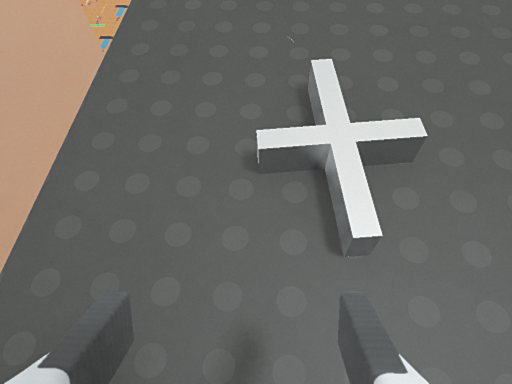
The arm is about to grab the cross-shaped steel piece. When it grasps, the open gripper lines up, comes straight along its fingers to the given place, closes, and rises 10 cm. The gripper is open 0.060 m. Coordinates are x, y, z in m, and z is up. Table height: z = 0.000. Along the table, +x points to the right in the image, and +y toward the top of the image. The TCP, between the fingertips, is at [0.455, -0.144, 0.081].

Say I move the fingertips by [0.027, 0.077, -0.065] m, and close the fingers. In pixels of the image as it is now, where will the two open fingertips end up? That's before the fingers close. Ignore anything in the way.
[242, 200] and [349, 200]

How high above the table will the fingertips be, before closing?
0.016 m

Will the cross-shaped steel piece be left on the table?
Yes

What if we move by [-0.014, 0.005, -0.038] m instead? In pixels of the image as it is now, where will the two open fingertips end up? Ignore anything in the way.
[130, 325] and [283, 327]

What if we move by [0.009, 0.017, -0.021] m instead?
[183, 280] and [347, 281]
